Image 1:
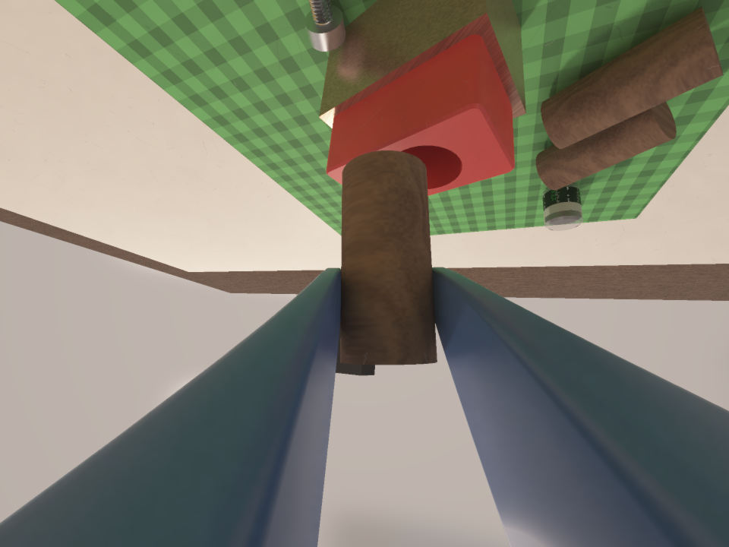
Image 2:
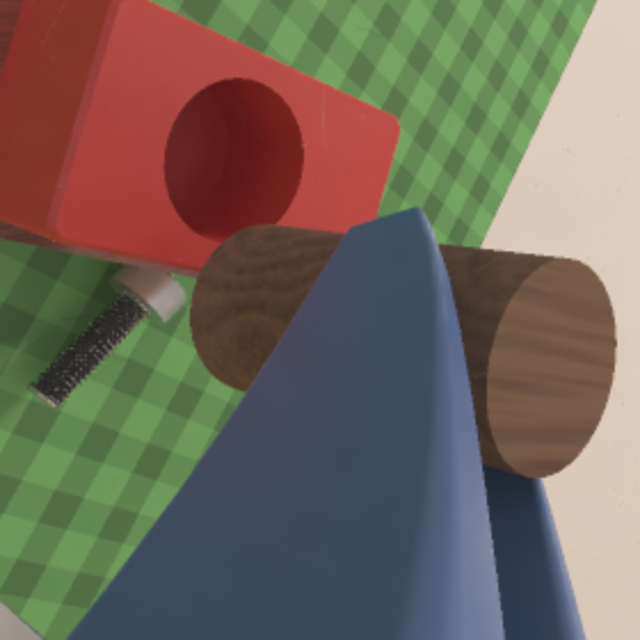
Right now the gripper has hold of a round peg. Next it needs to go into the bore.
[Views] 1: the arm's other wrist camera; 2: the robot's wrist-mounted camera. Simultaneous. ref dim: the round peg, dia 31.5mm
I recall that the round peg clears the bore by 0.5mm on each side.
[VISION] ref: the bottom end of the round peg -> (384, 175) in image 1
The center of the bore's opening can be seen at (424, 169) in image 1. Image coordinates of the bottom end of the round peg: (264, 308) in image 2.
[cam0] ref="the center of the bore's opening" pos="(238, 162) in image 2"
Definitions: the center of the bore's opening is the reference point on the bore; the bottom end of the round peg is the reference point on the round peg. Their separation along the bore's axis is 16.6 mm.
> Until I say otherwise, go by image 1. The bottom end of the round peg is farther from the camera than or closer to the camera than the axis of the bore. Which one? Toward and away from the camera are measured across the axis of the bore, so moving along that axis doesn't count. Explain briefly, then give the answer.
Image 1: tip at (384, 175), bore at (424, 169)
Image 2: tip at (264, 308), bore at (238, 162)
Let g be the gap along the axis, d the offset away from image 1's camera, and s the offset to the right in image 1
s ≈ -16.1 mm
In image 1 it looks 1.9 mm out along the axis: 0.82 g + 0.57 d + 0.04 s = 1.9
In image 2 it looks 25.6 mm across the axis (down is positive): -0.78 d - 0.63 s = 25.6
Solving: g = 16.9 mm, d = -19.8 mm
So: Closer
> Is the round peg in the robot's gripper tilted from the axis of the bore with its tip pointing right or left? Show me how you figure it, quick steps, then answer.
Tip at (384, 175)
50 mm back along its center line: (387, 308)
If it were straight, that would be at (373, 307)
The difference has a component of 13.5 px right
At about 2.97 px/mm, that's 13.5 / 2.97 = 4.5 mm
Its tail end leans asin(4.5 / 50) = 5° that way, so its tip points left
So: Left
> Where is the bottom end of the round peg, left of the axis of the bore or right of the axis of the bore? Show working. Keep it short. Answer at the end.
Tip at (384, 175), bore at (424, 169)
Gap along the axis ≈ 16.6 mm
Pushed straight in, it lands at (387, 138)
Its miss has a component of 38.7 px left
Scale that way ≈ 2.41 px/mm
Offset = 38.7 / 2.41 = 16.1 mm
So: Left
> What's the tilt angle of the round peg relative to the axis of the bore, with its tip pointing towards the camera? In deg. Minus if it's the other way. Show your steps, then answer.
Tip at (384, 175)
50 mm back along its center line: (387, 308)
If it were straight, that would be at (373, 307)
The difference has a component of 1.6 px farther from the camera
At about 0.52 px/mm, that's 1.6 / 0.52 = 3.1 mm
Its tail end leans asin(3.1 / 50) = 4° that way, so its tip points closer to the camera
So: 4
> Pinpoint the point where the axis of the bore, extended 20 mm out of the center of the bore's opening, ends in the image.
(422, 210)
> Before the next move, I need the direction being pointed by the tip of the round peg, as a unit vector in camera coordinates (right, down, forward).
[-0.01, -0.98, 0.22]
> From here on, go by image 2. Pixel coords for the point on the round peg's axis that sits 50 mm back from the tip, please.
(465, 349)
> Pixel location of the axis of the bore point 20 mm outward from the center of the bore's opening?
(305, 177)
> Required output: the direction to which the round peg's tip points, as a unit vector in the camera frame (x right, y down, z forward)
[-0.78, -0.10, 0.62]
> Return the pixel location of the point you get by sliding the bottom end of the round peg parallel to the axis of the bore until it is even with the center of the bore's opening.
(211, 288)
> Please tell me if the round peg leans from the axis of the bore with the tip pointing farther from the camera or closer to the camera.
Farther
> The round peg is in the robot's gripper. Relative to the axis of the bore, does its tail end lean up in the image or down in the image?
Up
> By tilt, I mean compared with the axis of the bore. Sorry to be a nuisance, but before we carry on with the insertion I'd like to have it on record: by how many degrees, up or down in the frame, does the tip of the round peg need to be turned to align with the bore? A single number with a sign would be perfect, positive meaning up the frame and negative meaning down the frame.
+6°
